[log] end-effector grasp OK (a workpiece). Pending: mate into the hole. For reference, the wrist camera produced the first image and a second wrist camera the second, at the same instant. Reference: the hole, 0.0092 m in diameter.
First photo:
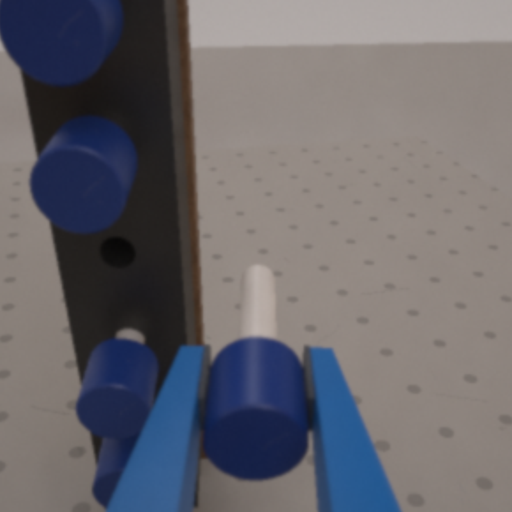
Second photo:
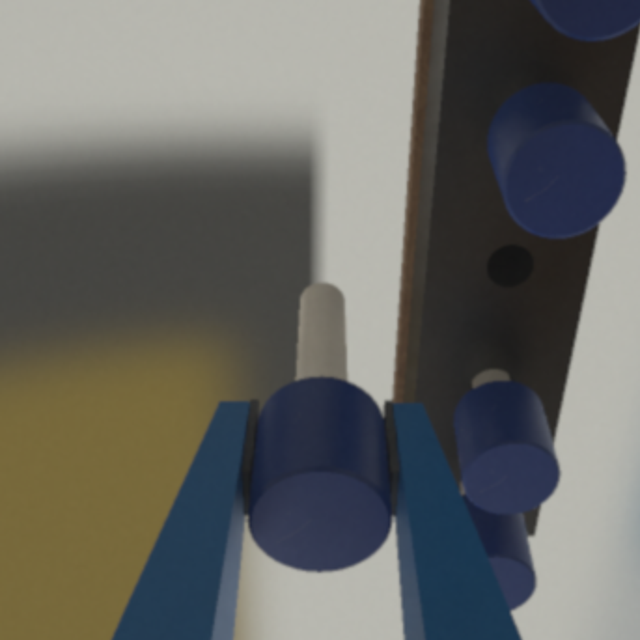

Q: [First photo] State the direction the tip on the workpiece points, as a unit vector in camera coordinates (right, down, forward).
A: [-0.04, -0.57, 0.82]
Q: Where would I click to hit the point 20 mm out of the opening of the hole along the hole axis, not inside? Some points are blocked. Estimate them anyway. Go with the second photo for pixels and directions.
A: x=525, y=317
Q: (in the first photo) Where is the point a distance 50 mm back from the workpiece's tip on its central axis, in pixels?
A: x=256, y=416
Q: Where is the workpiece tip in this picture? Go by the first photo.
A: x=257, y=278
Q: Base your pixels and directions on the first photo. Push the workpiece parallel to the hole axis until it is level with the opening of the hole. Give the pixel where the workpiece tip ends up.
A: x=256, y=249
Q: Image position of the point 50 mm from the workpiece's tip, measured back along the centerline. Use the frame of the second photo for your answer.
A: x=320, y=485
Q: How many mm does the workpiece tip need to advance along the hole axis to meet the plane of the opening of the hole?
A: 15.3 mm
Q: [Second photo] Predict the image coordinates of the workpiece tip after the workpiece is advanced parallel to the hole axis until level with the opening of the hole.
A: x=326, y=263
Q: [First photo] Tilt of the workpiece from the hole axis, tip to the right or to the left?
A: right
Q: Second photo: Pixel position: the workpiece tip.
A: x=322, y=301
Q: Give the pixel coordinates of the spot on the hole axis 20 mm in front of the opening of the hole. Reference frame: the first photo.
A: x=105, y=292
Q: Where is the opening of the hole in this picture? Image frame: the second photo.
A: x=510, y=266
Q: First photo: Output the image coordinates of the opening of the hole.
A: x=117, y=252
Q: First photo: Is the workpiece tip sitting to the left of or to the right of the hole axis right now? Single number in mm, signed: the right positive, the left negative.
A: 35.3
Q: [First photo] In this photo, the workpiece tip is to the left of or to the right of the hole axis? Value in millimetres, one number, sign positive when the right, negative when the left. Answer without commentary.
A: 35.3
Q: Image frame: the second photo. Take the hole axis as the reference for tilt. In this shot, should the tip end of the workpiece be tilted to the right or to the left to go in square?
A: It should be tilted to the right.
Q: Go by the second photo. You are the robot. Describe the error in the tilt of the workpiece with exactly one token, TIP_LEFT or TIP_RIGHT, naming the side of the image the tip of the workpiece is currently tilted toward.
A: TIP_LEFT
